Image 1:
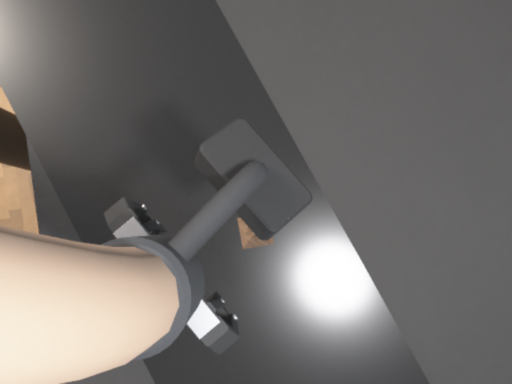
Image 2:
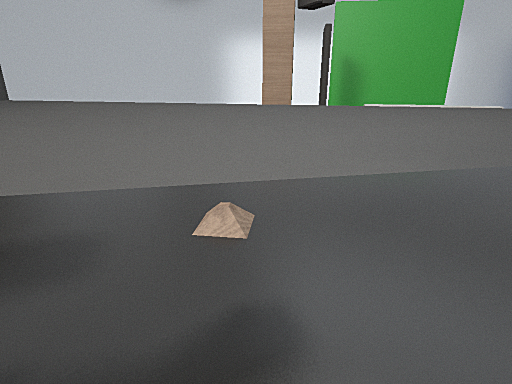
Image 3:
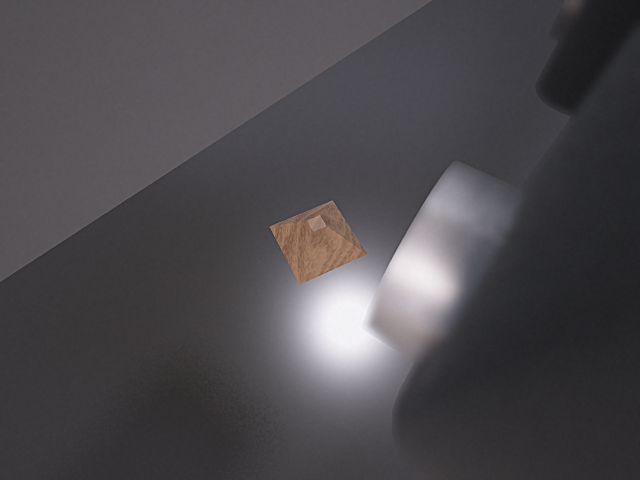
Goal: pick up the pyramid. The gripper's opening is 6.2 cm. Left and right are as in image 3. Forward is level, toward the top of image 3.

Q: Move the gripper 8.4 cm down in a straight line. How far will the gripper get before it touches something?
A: All the way
